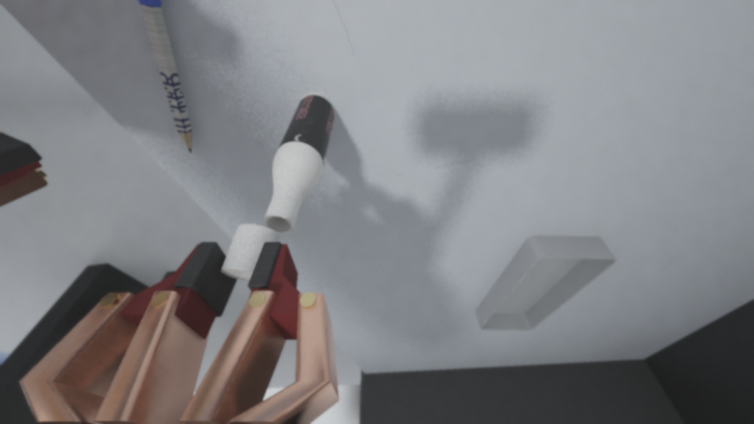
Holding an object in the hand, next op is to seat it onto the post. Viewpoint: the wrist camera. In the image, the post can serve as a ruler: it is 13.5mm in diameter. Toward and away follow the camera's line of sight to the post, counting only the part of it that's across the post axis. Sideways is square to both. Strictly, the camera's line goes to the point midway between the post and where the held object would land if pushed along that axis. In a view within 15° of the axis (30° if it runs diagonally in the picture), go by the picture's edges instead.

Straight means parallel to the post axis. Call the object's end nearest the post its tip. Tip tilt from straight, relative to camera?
15° toward the camera.

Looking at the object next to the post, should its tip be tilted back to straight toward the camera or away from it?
Its tip should be tilted back away from the camera.

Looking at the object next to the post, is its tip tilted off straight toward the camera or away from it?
Its tip is tilted off toward the camera.

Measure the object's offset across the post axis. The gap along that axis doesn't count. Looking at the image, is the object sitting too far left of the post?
Yes

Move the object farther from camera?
Yes

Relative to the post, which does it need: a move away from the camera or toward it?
away
